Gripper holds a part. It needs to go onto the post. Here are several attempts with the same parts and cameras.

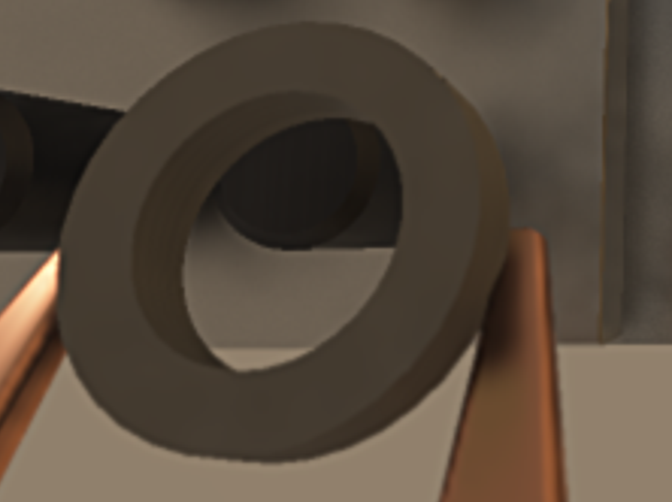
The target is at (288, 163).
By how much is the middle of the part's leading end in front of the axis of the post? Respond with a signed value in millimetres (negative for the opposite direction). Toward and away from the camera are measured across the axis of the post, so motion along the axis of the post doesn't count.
16
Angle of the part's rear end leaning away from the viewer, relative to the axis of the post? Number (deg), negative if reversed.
7
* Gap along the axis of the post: 29 mm

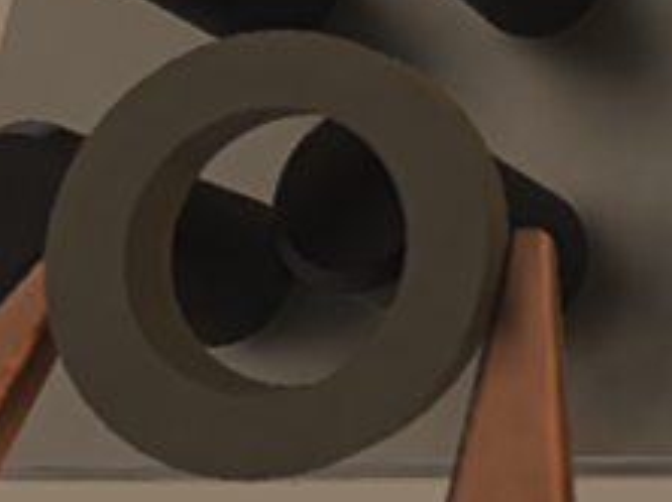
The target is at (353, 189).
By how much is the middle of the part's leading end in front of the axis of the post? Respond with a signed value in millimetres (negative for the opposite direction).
3
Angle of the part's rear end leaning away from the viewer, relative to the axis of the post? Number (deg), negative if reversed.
-13
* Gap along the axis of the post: 7 mm

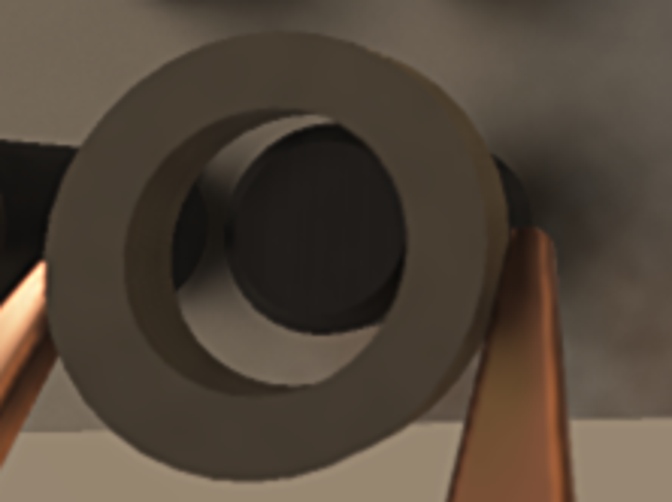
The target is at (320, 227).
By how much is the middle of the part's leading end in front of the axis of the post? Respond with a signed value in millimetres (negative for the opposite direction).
-1
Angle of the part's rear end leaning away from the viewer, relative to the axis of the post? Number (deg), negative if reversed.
0
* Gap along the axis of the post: 1 mm

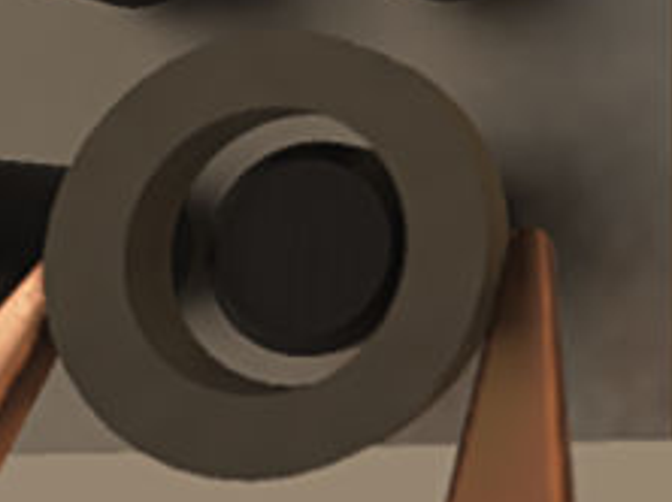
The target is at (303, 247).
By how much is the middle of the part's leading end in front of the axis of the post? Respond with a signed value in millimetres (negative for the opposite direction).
0
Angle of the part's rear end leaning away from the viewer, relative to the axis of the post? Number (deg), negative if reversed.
0
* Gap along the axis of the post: 0 mm

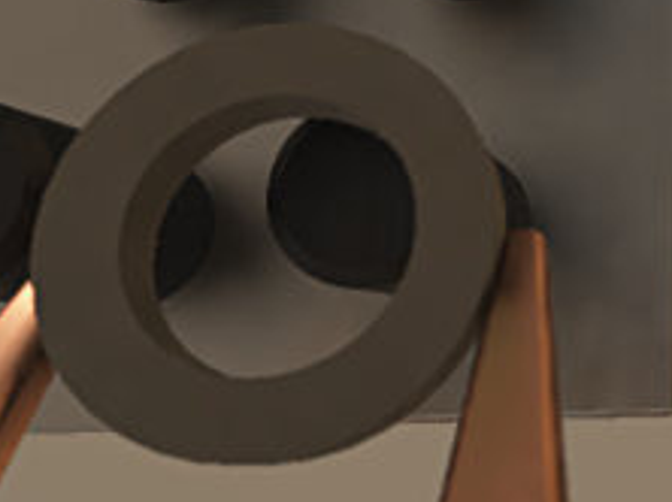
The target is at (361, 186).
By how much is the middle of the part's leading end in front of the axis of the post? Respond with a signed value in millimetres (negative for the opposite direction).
-1
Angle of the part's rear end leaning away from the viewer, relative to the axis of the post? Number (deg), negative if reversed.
-2
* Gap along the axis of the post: 9 mm

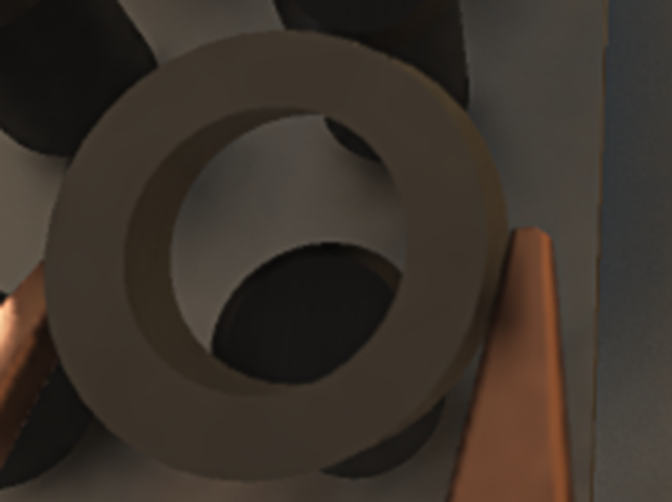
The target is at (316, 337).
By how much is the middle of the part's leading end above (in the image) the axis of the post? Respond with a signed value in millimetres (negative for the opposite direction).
6
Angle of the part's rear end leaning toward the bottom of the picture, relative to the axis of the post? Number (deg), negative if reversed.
15
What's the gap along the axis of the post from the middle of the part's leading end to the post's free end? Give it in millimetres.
Hard to tell when looking along the axis: about 2 to 17 mm. A side view would settle it.

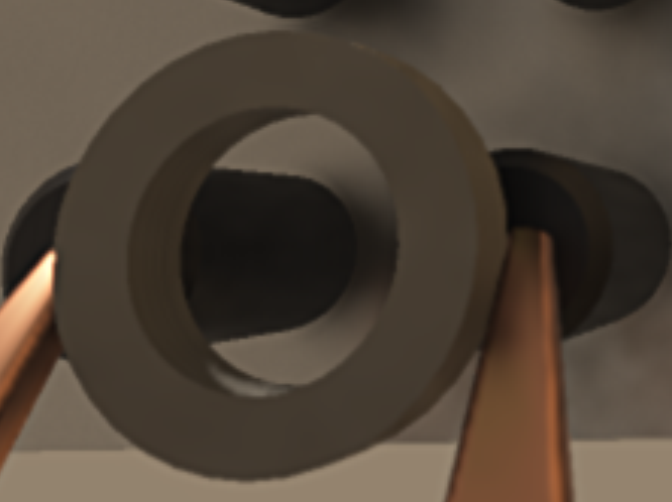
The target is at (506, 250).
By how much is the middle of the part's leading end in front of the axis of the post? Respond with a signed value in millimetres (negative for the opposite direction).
-18
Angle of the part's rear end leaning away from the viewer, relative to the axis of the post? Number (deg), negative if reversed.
4
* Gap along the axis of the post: 6 mm

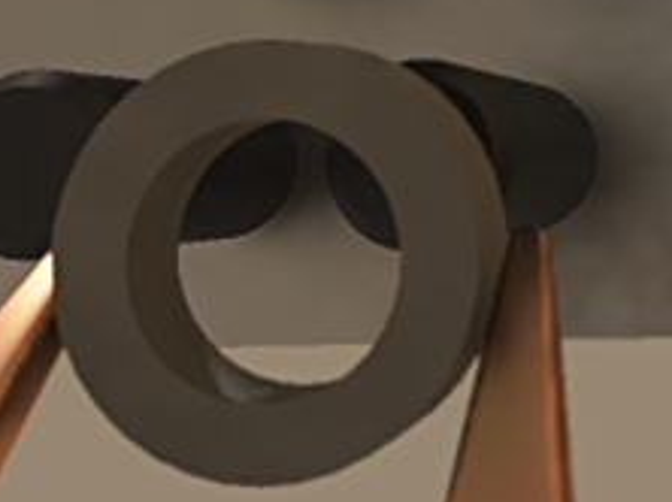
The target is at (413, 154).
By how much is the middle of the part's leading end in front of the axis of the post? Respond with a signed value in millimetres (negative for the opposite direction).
-7
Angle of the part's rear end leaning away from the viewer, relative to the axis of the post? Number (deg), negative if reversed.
2
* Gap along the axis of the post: 11 mm
